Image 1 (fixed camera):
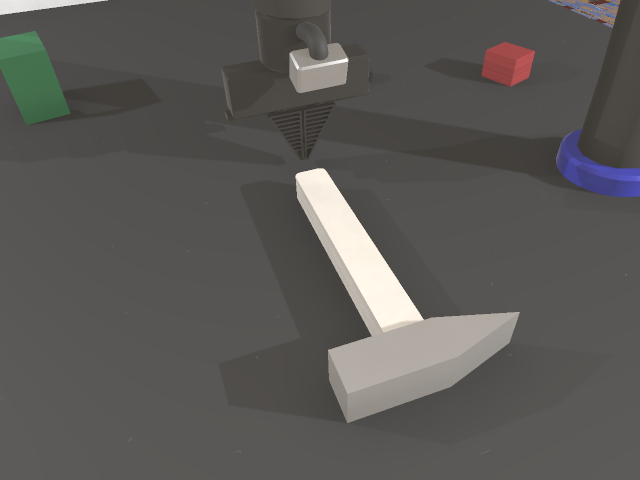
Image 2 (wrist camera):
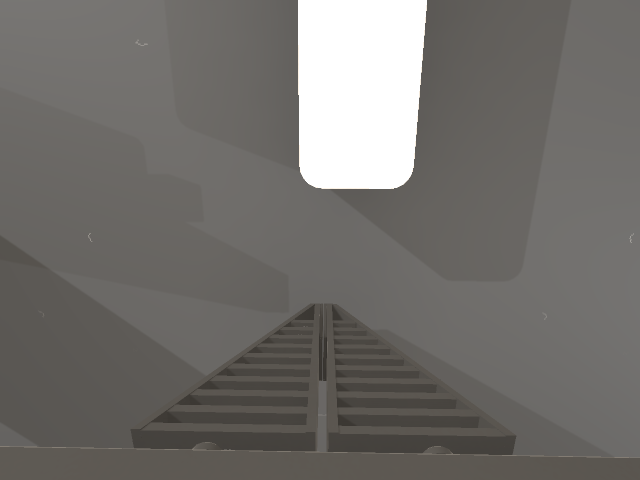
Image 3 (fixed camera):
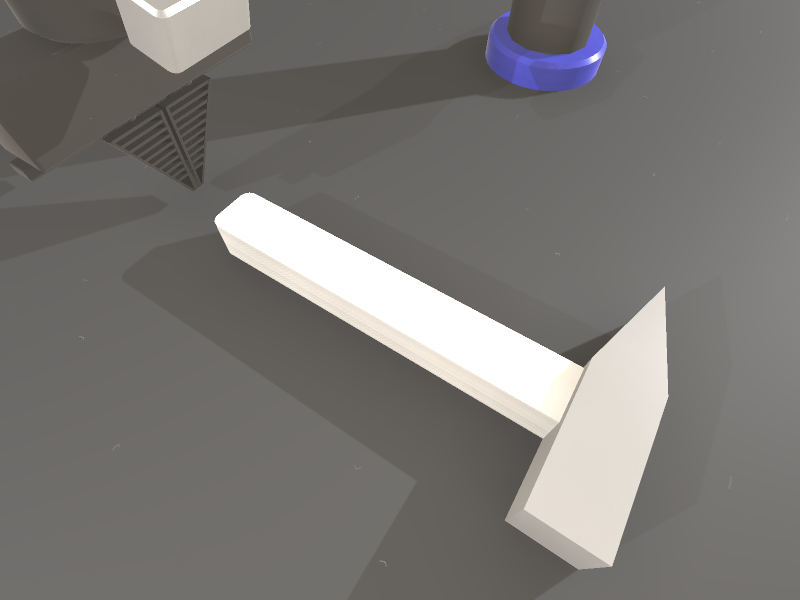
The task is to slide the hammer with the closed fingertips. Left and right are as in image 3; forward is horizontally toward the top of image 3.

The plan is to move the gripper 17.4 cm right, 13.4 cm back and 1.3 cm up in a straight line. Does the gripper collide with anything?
Yes.
